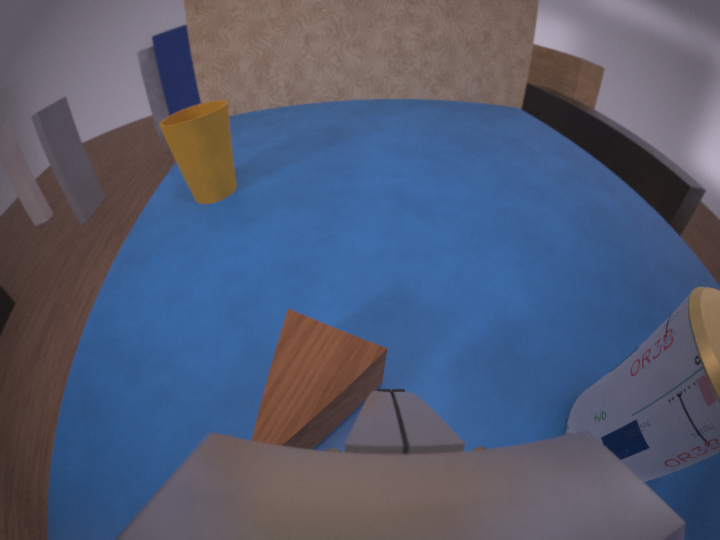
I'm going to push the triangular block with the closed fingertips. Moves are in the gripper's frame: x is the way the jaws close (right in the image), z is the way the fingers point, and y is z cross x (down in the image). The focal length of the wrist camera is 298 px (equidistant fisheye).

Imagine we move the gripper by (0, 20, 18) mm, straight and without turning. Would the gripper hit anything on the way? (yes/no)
no

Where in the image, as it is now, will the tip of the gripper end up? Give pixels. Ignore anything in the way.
(385, 418)
